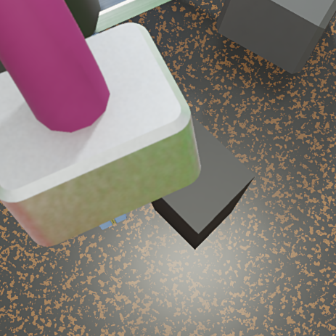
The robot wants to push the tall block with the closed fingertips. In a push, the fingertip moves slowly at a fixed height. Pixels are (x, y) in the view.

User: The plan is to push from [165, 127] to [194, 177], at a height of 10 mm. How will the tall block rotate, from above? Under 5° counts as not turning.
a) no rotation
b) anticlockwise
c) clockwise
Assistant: c
